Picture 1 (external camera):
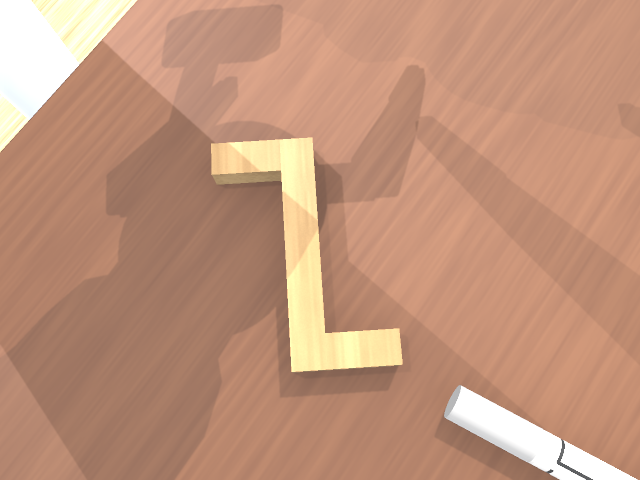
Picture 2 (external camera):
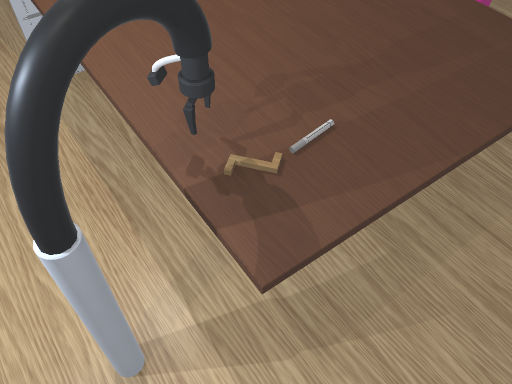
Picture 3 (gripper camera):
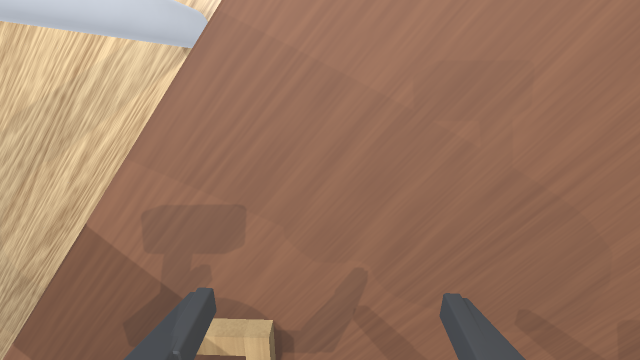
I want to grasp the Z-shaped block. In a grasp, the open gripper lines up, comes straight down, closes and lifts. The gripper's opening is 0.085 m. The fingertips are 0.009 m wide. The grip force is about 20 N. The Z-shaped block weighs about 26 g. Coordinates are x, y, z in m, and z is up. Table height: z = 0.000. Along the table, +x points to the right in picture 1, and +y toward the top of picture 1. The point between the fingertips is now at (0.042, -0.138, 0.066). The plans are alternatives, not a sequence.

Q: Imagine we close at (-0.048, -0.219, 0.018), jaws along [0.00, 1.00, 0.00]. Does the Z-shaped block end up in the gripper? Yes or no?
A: No

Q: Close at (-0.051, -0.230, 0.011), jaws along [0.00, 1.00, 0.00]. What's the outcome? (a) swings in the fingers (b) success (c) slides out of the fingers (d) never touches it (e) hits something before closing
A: d

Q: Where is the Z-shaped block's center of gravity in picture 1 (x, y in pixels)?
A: (302, 252)

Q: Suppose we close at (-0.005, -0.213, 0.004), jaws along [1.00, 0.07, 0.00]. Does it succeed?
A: No

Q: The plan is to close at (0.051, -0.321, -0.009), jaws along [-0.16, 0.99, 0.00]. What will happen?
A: A finger hits the table on the way in.

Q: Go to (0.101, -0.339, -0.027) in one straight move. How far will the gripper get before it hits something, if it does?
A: About 0.164 m
